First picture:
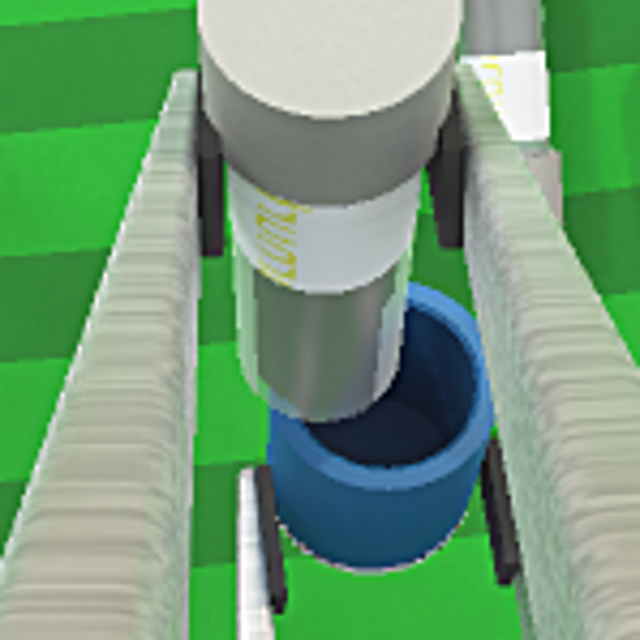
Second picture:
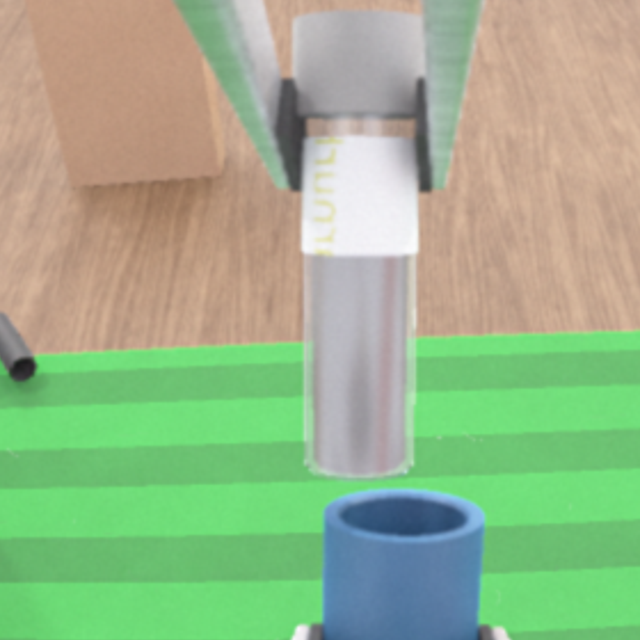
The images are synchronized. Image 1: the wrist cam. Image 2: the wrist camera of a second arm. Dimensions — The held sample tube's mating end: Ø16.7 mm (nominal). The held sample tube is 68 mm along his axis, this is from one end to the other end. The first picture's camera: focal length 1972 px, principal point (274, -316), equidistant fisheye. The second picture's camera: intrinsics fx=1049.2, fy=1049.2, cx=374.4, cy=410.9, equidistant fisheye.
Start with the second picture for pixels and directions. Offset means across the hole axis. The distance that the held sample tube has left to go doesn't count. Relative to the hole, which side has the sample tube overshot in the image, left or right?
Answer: Left
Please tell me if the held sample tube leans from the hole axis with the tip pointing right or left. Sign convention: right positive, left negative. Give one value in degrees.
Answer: 1
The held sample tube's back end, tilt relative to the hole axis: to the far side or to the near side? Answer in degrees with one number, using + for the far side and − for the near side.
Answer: 1
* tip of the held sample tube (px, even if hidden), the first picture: (319, 352)
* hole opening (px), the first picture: (385, 382)
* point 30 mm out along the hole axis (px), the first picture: (403, 266)
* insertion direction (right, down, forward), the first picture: [-0.01, 0.67, 0.74]
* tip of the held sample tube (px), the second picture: (359, 468)
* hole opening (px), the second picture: (404, 513)
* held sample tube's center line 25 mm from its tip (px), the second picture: (359, 306)
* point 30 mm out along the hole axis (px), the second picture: (409, 320)
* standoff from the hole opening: 7 mm
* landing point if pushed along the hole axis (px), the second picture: (358, 509)
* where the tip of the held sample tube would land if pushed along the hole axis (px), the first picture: (317, 375)
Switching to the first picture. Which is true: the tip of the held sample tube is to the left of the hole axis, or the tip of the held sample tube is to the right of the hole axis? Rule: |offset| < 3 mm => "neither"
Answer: left
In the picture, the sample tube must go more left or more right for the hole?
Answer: More right
